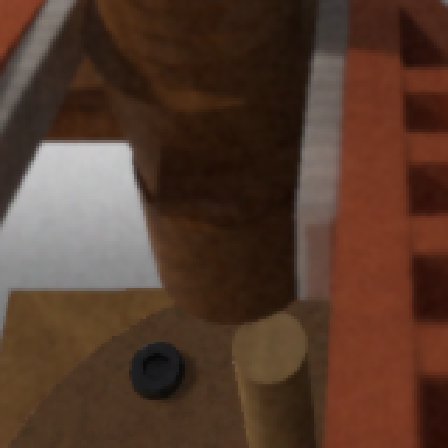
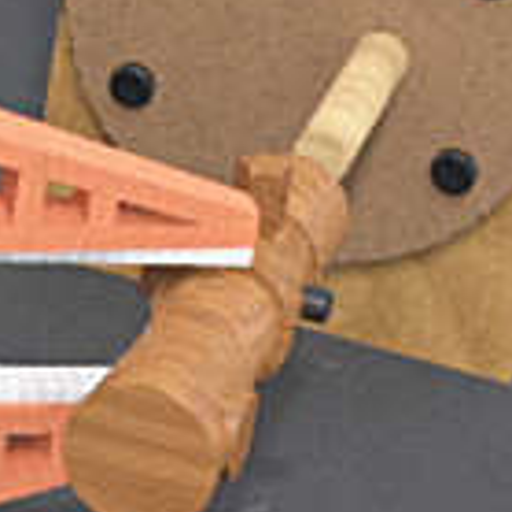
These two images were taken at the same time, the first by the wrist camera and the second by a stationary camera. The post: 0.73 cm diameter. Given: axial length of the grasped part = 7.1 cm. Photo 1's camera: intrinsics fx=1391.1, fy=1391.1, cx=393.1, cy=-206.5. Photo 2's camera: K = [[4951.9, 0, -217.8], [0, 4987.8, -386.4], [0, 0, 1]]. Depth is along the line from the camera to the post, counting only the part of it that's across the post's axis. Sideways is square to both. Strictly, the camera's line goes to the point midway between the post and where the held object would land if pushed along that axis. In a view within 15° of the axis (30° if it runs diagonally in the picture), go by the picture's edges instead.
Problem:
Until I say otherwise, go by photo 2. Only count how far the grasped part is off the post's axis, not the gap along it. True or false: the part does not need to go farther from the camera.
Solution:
False
